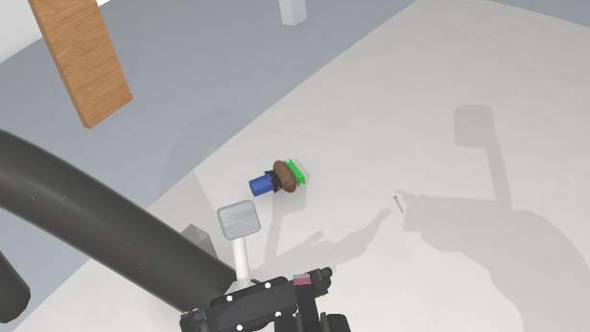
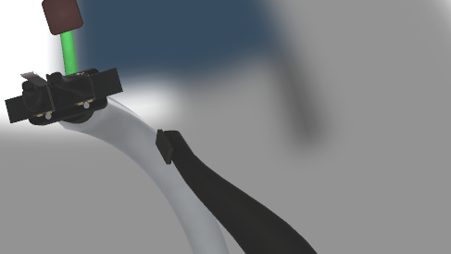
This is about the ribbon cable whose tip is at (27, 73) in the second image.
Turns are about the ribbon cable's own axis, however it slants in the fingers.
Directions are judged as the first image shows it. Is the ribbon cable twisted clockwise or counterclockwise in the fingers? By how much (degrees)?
Counterclockwise, 4.4°
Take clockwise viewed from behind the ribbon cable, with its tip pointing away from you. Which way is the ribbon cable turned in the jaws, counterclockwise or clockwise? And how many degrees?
Counterclockwise, 4.4°
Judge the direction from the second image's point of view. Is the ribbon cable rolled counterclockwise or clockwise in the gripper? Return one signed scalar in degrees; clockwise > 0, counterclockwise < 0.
+4.4
